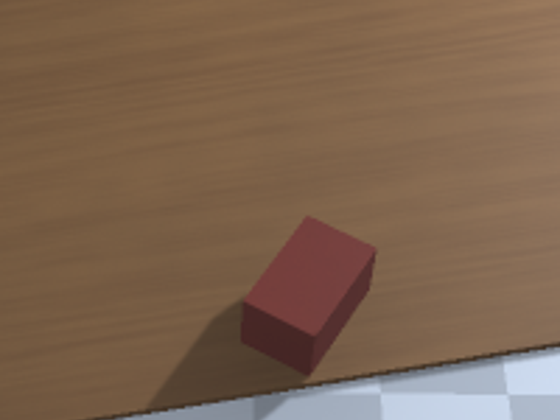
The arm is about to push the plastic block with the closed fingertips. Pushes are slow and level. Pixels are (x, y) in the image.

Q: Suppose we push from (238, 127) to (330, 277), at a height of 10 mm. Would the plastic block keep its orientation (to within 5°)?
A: No
